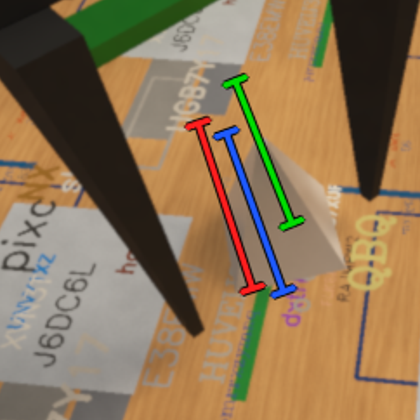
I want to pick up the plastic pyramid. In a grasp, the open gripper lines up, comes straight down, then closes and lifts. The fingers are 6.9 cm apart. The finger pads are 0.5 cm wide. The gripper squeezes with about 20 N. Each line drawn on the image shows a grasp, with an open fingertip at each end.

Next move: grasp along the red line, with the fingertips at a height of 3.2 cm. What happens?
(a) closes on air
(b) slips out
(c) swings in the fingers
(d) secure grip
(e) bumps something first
a
